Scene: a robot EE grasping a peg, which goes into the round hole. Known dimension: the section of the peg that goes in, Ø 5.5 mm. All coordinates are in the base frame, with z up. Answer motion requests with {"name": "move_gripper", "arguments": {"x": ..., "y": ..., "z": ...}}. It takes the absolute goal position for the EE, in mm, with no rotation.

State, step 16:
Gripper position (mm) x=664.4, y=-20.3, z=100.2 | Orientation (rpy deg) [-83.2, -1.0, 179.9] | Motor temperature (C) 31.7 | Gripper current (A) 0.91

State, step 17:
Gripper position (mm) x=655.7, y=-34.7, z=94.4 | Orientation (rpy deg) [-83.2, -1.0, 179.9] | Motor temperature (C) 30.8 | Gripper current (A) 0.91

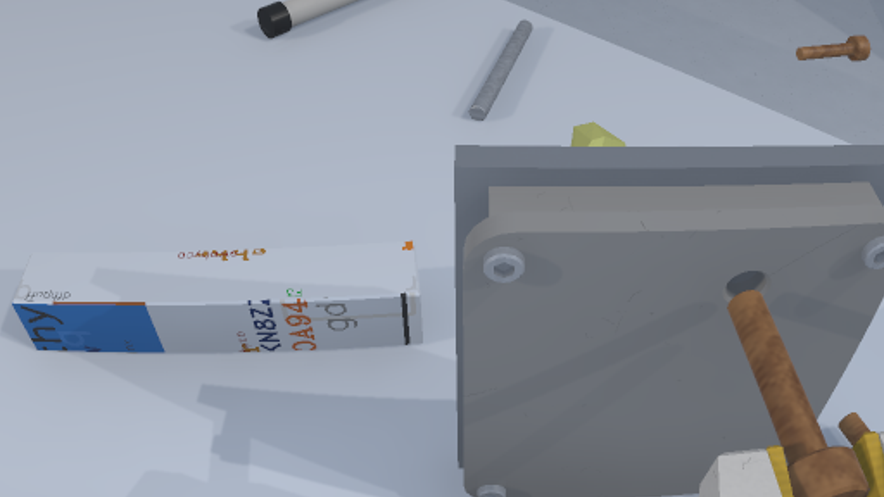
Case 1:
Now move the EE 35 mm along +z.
{"name": "move_gripper", "arguments": {"x": 655.7, "y": -34.7, "z": 129.4}}
